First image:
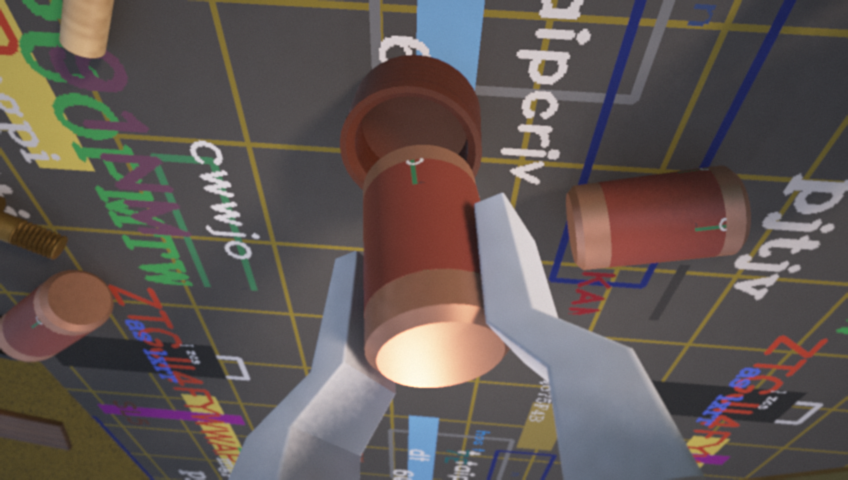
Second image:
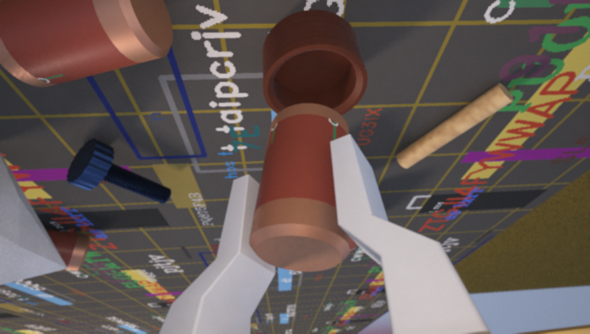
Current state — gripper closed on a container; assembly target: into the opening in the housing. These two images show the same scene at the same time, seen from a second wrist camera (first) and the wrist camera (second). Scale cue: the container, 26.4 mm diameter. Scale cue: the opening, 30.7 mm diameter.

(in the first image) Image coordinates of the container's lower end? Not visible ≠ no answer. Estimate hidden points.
[418, 185]
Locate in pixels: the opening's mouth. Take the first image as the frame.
[410, 153]
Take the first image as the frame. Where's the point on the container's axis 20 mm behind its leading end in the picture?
[426, 247]
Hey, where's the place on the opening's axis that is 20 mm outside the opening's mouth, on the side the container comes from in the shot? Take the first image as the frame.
[402, 200]
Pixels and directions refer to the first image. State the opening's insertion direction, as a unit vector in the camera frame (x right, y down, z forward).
[0.07, -0.68, 0.73]
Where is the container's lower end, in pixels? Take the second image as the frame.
[309, 128]
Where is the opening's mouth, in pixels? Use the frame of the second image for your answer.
[315, 89]
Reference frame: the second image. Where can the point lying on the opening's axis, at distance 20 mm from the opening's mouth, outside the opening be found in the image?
[321, 131]
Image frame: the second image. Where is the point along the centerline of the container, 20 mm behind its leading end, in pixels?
[305, 175]
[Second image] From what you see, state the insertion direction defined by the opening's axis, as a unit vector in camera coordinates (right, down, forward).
[-0.07, -0.83, 0.55]
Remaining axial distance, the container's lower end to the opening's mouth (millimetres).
16.8 mm
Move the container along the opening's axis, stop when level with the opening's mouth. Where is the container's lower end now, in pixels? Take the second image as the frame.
[305, 93]
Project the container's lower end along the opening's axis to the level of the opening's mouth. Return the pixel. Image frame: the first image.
[423, 147]
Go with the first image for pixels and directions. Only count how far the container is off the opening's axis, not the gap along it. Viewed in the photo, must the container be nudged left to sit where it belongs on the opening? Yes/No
Yes
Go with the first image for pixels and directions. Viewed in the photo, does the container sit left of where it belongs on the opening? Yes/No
No
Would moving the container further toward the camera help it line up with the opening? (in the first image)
No
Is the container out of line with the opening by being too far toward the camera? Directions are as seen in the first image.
Yes
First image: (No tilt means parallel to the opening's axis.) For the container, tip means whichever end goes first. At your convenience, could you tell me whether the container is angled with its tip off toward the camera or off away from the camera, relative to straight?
Toward
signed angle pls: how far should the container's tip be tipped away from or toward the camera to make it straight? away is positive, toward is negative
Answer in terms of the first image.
+3°
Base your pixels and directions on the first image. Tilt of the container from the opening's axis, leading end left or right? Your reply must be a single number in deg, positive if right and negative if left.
-10
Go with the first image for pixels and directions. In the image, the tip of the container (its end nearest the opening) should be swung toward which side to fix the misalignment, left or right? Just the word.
right
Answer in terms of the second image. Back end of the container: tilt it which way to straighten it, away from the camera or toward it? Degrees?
Away from the camera, 6°
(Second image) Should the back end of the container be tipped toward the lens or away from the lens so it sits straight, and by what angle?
Away from the lens, 6°
